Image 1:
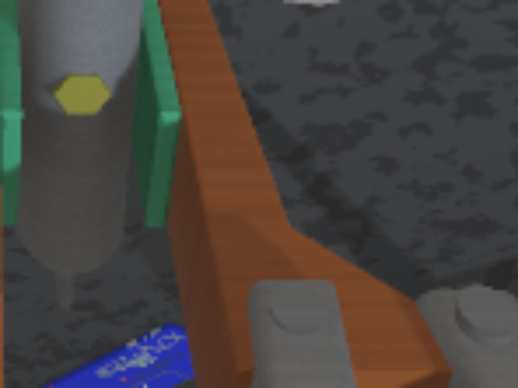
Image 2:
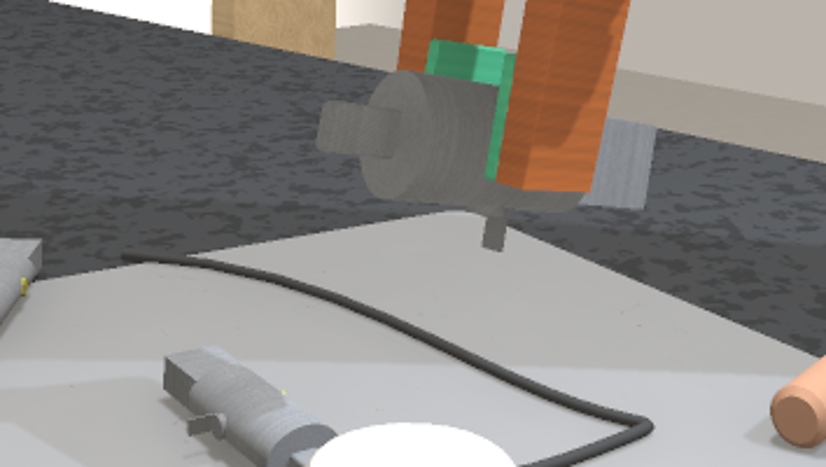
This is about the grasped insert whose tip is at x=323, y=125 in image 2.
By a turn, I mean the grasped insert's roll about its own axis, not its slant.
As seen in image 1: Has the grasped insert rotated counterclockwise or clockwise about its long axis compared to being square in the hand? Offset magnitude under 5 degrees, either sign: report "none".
none
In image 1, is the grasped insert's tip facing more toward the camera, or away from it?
away
